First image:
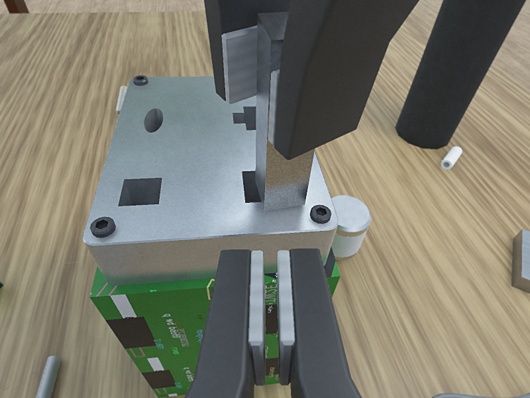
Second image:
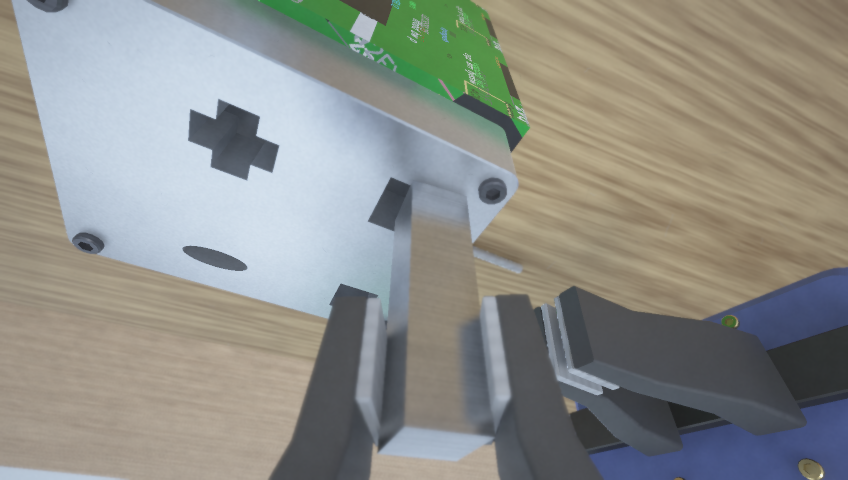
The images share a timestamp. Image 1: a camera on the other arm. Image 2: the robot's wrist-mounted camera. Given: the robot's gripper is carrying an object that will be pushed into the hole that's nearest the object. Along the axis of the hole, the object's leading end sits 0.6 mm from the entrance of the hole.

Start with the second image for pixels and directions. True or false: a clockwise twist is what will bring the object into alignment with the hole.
True

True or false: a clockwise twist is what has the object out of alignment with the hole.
False

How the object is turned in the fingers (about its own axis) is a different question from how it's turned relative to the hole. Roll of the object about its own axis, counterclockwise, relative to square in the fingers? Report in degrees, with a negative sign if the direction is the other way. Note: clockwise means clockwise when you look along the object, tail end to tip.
-22

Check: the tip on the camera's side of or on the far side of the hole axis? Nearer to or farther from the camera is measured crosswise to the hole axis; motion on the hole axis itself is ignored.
camera's side

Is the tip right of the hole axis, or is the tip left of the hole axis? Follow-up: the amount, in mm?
right, 5.4 mm

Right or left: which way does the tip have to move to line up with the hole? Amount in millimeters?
left, 5.4 mm

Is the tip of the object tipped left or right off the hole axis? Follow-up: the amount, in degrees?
left, 1°

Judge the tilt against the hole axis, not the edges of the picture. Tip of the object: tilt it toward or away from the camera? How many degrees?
Away, 2°

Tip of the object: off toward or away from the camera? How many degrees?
Toward, 2°
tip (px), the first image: (279, 192)
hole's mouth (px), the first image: (265, 185)
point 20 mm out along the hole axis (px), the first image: (269, 134)
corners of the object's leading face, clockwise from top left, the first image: (255, 181), (293, 175), (304, 204), (264, 211)
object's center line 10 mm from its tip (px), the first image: (281, 170)
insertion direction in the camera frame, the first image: [-0.06, 0.68, 0.73]
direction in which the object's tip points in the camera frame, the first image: [-0.04, 0.65, 0.76]
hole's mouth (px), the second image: (407, 211)
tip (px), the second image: (429, 208)
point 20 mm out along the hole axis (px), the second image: (401, 274)
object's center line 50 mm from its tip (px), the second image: (433, 435)
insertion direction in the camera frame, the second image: [0.01, -0.70, 0.71]
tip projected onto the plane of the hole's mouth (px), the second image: (429, 207)
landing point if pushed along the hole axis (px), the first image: (279, 193)
